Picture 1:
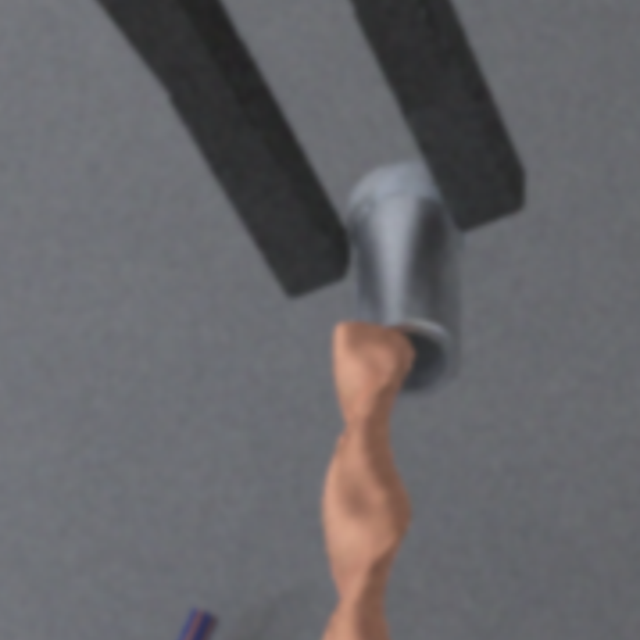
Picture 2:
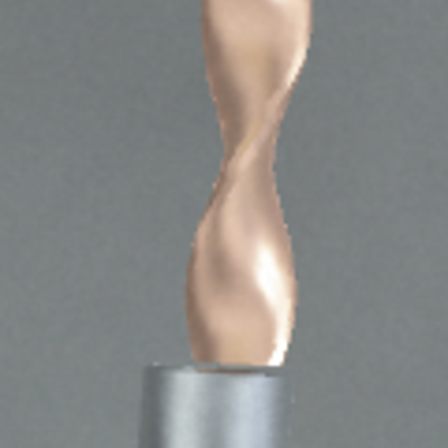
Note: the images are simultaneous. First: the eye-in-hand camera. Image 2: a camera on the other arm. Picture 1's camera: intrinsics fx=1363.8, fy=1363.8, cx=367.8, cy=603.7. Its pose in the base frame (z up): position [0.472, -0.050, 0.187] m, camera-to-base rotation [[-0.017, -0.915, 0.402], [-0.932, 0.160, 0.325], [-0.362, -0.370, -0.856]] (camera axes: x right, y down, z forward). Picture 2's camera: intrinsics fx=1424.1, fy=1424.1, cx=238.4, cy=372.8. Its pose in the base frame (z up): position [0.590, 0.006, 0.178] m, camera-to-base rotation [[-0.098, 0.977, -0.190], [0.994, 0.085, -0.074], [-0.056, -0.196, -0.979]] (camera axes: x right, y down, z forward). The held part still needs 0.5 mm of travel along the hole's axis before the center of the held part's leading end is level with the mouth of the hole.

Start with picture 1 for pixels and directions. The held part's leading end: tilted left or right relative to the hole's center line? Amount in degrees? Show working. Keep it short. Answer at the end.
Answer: Leading end at [374, 338]
30 mm back along its center line: [366, 536]
If it were straight, that would be at [366, 536]
The difference has a component of 0.0 px left
At about 9.38 px/mm, that's 0.0 / 9.38 = 0.0 mm
Its tail end leans asin(0.0 / 30) = 0° that way
Answer: 0°
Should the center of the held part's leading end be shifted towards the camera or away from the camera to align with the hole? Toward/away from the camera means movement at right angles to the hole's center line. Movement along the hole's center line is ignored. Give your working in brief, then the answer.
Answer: Picture 1: leading end at [374, 338], hole at [406, 362]
Picture 2: leading end at [236, 364], hole at [218, 368]
Let g be the gap along the axis, d the offset away from picture 1's camera, and s the offset to the right in picture 1
s ≈ -3.9 mm
In picture 1 it looks -2.8 mm out along the axis: 0.71 g + 0.71 d + 0.01 s = -2.8
In picture 2 it looks 0.5 mm out along the axis: 1.0 g = 0.5
Solving: g = 0.5 mm, d = -4.4 mm
Answer: Away
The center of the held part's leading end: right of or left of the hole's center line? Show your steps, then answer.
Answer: Leading end at [374, 338], hole at [406, 362]
Gap along the axis ≈ 0.5 mm
Pushed straight in, it lands at [374, 335]
Its miss has a component of 32.6 px left
Scale that way ≈ 8.28 px/mm
Offset = 32.6 / 8.28 = 3.9 mm
Answer: Left
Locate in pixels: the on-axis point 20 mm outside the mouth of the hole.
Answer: [403, 488]
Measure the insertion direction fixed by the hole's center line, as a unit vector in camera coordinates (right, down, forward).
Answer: [0.03, -0.82, 0.57]
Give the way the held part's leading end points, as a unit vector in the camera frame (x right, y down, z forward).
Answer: [0.03, -0.82, 0.57]
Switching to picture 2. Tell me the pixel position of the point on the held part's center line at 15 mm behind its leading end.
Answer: [246, 188]
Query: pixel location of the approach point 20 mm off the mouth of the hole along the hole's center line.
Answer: [230, 144]
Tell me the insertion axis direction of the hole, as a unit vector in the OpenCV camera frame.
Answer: [-0.06, 1.00, 0.01]
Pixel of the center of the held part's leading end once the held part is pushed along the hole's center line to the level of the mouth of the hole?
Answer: [236, 369]
